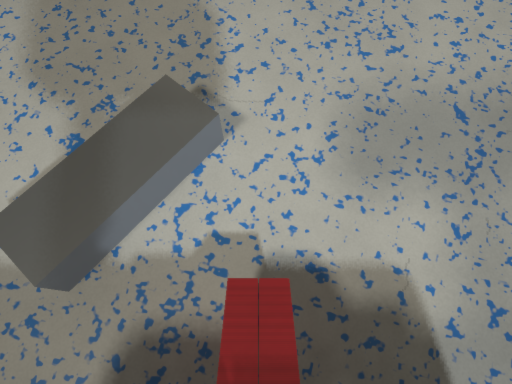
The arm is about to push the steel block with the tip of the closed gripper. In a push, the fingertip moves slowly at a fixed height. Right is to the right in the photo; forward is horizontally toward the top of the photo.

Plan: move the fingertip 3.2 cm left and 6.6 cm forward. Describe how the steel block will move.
It slides, and turns counterclockwise by about 30° (seen from above).
